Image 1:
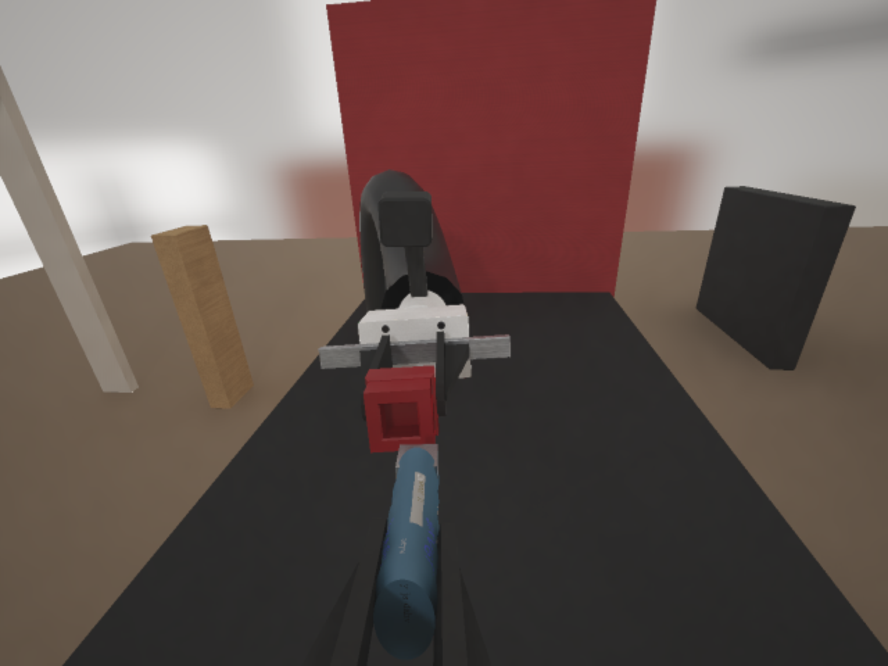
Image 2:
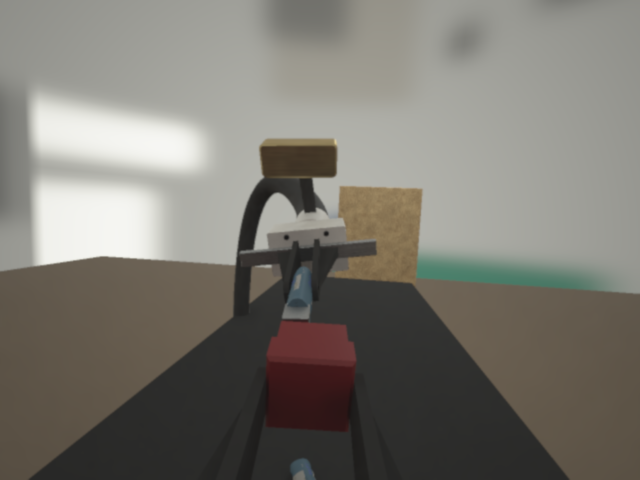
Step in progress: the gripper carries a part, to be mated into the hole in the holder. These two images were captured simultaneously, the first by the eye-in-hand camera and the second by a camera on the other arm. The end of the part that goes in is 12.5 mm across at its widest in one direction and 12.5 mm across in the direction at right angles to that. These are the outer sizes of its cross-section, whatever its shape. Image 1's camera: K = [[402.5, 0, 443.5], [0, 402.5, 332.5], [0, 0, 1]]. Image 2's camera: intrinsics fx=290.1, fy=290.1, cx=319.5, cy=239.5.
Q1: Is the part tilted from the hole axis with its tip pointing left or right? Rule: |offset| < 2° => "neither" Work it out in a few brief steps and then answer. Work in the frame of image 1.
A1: Tip at [419, 460]
50 mm back along its center line: [407, 588]
If it were straight, that would be at [407, 588]
The difference has a component of 0.0 px right
At about 4.59 px/mm, that's 0.0 / 4.59 = 0.0 mm
Its tail end leans asin(0.0 / 50) = 0° that way
Answer: neither

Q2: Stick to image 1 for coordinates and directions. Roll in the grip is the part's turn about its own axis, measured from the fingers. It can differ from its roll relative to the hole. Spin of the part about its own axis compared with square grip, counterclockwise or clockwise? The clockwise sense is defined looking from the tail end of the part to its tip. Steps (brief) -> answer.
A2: Across its tip, its midline runs from [401, 460] to [437, 459]
Square in the fingers, that would run from [401, 458] to [437, 461]
So it's rolled about 7° counterclockwise
Answer: counterclockwise

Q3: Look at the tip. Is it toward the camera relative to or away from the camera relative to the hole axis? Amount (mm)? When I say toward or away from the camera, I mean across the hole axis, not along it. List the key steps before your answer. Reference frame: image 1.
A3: Image 1: tip at [419, 460], hole at [399, 421]
Image 2: tip at [295, 329], hole at [311, 350]
Let g be the gap along the axis, d the offset away from image 1's camera, and s the offset to the right in image 1
s ≈ 9.2 mm
In image 1 it looks 11.2 mm out along the axis: 0.46 g + 0.89 d - 0.06 s = 11.2
In image 2 it looks 8.8 mm out along the axis: 0.59 g - 0.78 d - 0.18 s = 8.8
Solving: g = 20.9 mm, d = 2.4 mm
Answer: away, 2.4 mm

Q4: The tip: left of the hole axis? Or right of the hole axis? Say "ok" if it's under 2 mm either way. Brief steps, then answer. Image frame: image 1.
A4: Tip at [419, 460], hole at [399, 421]
Gap along the axis ≈ 20.8 mm
Pushed straight in, it lands at [422, 430]
Its miss has a component of 23.8 px right
Scale that way ≈ 2.59 px/mm
Offset = 23.8 / 2.59 = 9.2 mm
Answer: right
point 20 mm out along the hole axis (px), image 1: [393, 449]
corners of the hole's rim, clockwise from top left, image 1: [379, 405], [416, 403], [419, 437], [382, 439]
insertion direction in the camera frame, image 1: [-0.01, -0.25, 0.97]
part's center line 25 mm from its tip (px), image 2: [299, 304]
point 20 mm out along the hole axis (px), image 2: [313, 323]
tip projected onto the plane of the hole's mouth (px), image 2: [290, 358]

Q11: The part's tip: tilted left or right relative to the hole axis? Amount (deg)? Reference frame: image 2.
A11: 0°

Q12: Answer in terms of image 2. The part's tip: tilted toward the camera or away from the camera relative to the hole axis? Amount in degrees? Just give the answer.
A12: 0°
